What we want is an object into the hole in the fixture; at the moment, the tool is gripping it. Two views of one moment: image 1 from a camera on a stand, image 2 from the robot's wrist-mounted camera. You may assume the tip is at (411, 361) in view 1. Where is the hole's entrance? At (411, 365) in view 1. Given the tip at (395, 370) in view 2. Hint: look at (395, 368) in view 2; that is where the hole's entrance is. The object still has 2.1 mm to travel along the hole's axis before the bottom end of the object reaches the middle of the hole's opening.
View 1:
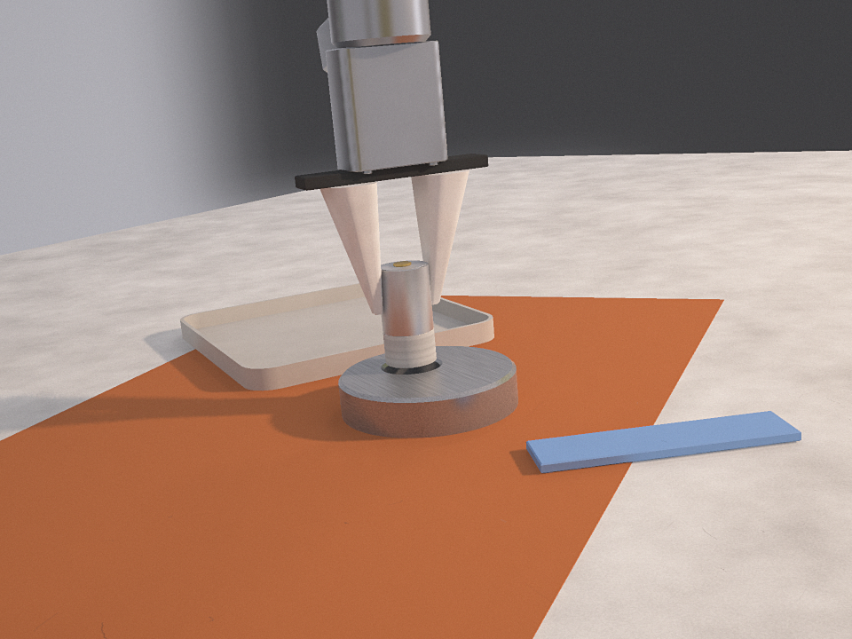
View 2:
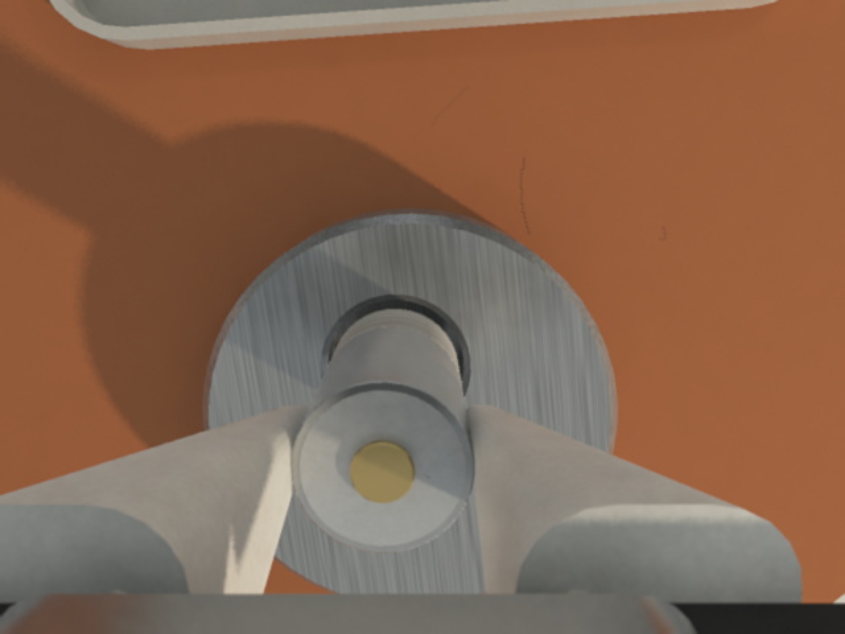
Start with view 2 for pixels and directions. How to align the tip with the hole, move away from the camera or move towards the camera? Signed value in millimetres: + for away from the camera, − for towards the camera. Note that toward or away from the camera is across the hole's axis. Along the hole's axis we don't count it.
0.3

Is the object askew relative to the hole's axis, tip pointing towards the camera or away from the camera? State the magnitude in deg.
0°
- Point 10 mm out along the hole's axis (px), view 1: (410, 346)
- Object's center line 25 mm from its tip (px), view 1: (406, 313)
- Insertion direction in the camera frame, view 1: [0.08, 0.97, 0.24]
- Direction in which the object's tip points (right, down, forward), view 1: [0.09, 0.97, 0.24]
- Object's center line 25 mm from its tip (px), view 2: (390, 410)
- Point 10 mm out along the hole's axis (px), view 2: (394, 382)
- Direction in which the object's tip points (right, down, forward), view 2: [0.00, -0.21, 0.98]
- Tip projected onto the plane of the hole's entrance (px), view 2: (395, 367)
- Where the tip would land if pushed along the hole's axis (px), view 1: (411, 365)
